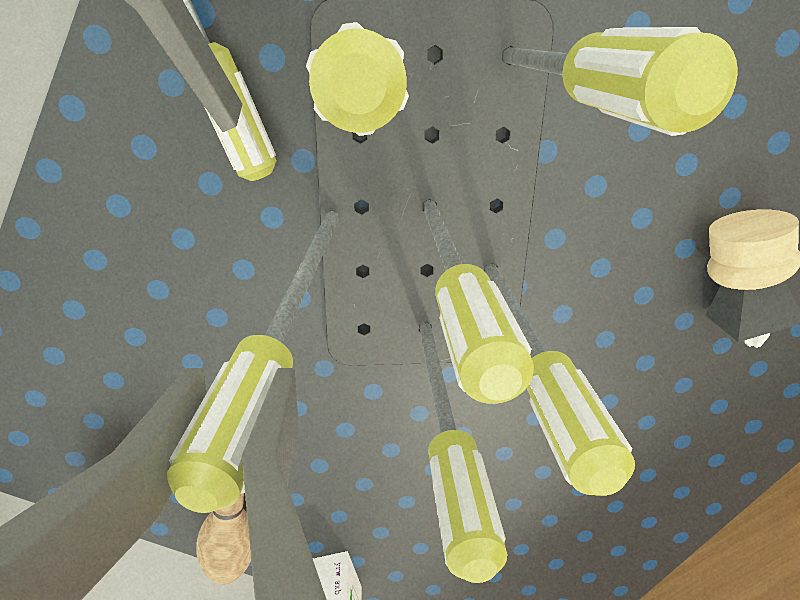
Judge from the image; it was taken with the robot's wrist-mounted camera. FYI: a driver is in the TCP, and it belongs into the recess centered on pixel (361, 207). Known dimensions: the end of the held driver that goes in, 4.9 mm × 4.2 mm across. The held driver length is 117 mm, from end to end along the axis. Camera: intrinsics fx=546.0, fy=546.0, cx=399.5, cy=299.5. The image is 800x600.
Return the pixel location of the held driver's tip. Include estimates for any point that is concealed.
[332, 216]
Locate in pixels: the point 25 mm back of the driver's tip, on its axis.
[316, 251]
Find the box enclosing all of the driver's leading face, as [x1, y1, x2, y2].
[326, 210, 338, 222]
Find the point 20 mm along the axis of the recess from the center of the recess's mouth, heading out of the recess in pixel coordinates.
[361, 225]
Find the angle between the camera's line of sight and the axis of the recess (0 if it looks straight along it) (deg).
17
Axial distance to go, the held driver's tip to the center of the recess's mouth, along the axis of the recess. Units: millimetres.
2.9 mm
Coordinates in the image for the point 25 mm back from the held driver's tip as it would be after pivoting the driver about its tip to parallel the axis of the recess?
[329, 240]
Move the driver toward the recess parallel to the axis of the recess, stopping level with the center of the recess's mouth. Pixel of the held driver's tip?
[333, 214]
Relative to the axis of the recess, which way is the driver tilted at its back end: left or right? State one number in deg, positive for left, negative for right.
9
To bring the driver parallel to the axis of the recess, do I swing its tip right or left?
left
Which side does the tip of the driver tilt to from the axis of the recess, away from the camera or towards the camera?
towards
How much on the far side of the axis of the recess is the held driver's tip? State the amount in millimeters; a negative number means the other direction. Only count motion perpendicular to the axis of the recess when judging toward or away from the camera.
3.4
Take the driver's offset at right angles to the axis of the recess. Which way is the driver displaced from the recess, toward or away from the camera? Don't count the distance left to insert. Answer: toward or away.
away
